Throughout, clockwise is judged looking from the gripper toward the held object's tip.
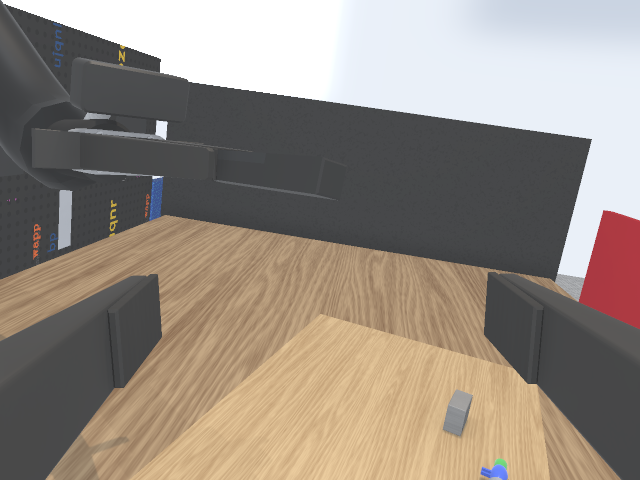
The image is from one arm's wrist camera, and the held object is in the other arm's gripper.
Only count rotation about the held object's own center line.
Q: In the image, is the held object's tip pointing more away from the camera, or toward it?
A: Toward

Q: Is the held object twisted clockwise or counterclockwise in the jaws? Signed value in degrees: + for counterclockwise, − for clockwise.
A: 10

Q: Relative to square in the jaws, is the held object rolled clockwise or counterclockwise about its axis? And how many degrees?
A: Counterclockwise, 10°
